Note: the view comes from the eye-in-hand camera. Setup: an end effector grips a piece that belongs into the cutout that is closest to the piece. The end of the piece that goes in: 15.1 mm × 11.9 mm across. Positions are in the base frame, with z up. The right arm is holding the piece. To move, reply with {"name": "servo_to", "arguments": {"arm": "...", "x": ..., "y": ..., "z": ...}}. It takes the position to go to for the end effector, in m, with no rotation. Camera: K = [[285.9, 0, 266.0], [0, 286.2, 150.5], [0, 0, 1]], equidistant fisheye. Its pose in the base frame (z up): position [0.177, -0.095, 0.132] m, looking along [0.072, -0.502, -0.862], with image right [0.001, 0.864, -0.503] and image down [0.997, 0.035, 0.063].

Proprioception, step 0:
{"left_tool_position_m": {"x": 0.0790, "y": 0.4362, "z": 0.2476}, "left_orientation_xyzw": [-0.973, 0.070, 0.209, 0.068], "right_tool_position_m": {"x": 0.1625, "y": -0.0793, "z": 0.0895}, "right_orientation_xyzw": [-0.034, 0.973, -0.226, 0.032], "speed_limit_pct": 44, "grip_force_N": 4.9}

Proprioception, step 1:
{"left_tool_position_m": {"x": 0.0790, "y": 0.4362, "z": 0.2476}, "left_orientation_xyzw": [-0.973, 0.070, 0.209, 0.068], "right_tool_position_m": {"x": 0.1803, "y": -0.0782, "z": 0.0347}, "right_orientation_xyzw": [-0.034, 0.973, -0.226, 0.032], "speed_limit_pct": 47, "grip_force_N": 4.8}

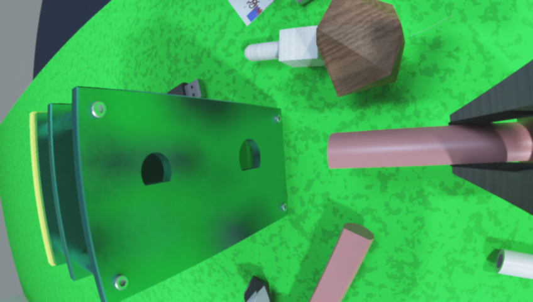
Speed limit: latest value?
47%

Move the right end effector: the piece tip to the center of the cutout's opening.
{"name": "servo_to", "arguments": {"arm": "right", "x": 0.1830, "y": -0.1124, "z": 0.0347}}

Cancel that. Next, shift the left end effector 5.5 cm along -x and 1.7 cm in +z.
{"name": "servo_to", "arguments": {"arm": "left", "x": 0.0240, "y": 0.4362, "z": 0.2646}}
